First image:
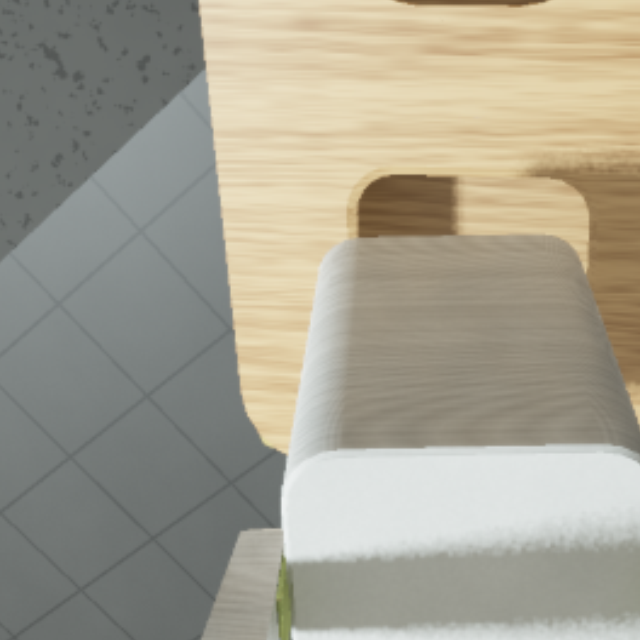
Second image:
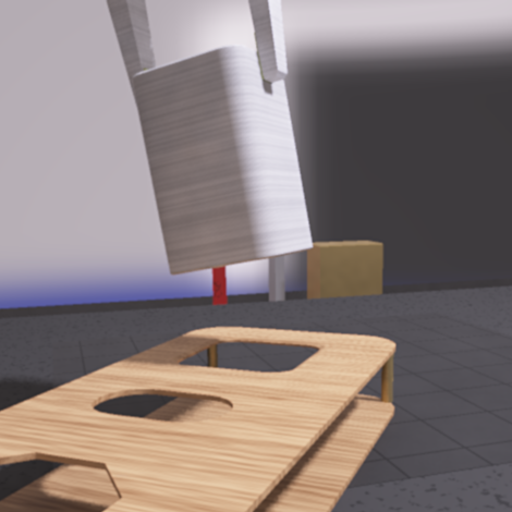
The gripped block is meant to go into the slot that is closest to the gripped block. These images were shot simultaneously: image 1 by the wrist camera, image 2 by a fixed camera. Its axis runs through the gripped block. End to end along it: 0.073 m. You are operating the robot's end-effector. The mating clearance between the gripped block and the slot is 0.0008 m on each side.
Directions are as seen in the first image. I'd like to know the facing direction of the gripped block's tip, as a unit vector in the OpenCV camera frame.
[-0.02, -0.49, 0.87]

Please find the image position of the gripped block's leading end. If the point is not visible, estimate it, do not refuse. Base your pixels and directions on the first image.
(450, 355)

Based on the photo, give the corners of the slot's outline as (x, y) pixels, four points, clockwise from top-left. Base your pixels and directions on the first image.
(353, 174), (591, 181), (581, 397), (364, 385)

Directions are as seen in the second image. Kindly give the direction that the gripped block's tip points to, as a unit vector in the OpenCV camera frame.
[0.18, 0.98, 0.12]

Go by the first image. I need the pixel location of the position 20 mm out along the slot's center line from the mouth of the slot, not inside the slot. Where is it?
(457, 327)

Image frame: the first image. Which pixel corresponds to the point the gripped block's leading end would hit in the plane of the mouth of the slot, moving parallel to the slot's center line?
(477, 281)

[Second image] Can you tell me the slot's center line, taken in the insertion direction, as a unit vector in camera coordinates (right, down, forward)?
[0.01, 0.98, 0.20]

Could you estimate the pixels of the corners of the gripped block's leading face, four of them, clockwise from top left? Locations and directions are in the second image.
(165, 276), (219, 265), (315, 248), (274, 257)

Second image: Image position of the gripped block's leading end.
(243, 261)

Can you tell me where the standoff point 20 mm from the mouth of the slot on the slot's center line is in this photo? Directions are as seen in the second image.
(249, 303)

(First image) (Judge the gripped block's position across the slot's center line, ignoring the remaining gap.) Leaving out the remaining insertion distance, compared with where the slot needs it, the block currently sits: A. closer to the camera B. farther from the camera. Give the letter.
A

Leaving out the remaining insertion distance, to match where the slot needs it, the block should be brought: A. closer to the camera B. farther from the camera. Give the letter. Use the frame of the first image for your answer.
B

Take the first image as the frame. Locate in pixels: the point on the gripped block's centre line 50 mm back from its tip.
(463, 507)

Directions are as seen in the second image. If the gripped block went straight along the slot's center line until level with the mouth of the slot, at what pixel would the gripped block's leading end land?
(245, 353)

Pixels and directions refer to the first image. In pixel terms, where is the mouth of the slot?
(471, 289)

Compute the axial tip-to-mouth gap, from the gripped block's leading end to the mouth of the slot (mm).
36.9 mm

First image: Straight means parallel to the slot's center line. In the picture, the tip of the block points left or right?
left

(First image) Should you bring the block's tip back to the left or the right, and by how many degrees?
The right, 10°

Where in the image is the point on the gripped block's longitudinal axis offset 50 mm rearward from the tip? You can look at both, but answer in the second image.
(219, 132)

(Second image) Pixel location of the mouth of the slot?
(250, 352)
